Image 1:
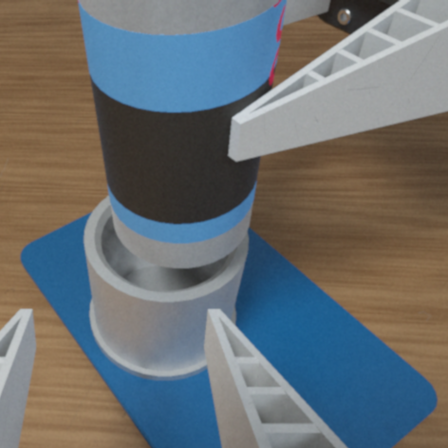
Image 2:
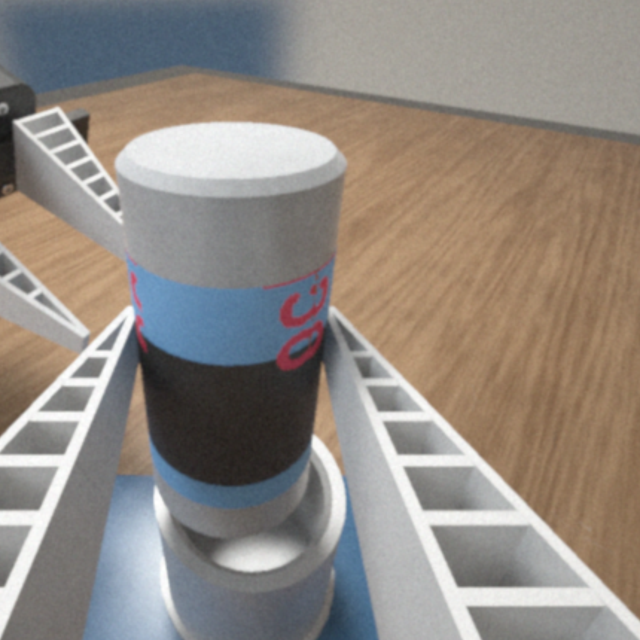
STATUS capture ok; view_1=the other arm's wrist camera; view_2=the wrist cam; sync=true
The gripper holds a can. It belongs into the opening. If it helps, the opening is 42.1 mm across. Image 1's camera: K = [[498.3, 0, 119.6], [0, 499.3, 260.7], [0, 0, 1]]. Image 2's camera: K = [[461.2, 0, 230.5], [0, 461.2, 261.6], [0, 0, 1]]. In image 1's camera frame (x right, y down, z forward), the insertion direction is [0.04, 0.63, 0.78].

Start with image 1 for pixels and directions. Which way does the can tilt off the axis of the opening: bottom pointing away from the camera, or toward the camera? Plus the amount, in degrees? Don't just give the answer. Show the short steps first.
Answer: Bottom at [180, 218]
50 mm back along its center line: [180, 66]
If it were straight, that would be at [192, 62]
The difference has a component of 4.5 px toward the camera
At about 2.39 px/mm, that's 4.5 / 2.39 = 1.9 mm
Its top leans asin(1.9 / 50) = 2° that way, so its bottom points away from the camera
So: away, 2°
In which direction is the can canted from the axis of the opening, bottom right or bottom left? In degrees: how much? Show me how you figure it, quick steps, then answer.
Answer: Bottom at [180, 218]
50 mm back along its center line: [180, 66]
If it were straight, that would be at [192, 62]
The difference has a component of 11.3 px left
At about 4.52 px/mm, that's 11.3 / 4.52 = 2.5 mm
Its top leans asin(2.5 / 50) = 3° that way, so its bottom points right
So: right, 3°
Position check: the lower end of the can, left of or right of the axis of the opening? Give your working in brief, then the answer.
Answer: Bottom at [180, 218], opening at [165, 234]
Gap along the axis ≈ 10.9 mm
Pushed straight in, it lands at [178, 242]
Its miss has a component of 13.8 px right
Scale that way ≈ 3.13 px/mm
Offset = 13.8 / 3.13 = 4.4 mm
So: right
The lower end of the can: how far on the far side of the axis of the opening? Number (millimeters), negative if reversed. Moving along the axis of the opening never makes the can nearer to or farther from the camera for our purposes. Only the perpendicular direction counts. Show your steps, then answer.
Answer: Image 1: bottom at [180, 218], opening at [165, 234]
Image 2: bottom at [230, 466], opening at [249, 485]
Let g be the gap along the axis, d the offset away from image 1's camera, and s the offset to the right in image 1
s ≈ 4.4 mm
In image 1 it looks 5.0 mm out along the axis: 0.67 g + 0.74 d - 0.02 s = 5.0
In image 2 it looks 4.3 mm out along the axis: 0.52 g - 0.51 d - 0.68 s = 4.3
Solving: g = 11.0 mm, d = -3.1 mm
So: -3.1
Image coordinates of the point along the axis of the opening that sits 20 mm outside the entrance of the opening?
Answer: [167, 188]
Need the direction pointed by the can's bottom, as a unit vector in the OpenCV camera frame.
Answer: [0.10, 0.60, 0.79]
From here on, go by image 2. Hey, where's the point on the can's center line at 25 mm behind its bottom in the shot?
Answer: [230, 397]
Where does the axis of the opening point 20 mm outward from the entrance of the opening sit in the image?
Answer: [251, 440]
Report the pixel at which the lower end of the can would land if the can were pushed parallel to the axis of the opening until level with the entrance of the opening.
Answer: [231, 490]
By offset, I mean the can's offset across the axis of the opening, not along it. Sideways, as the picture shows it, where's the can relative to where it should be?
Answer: Too far left
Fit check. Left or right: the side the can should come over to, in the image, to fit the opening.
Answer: Right
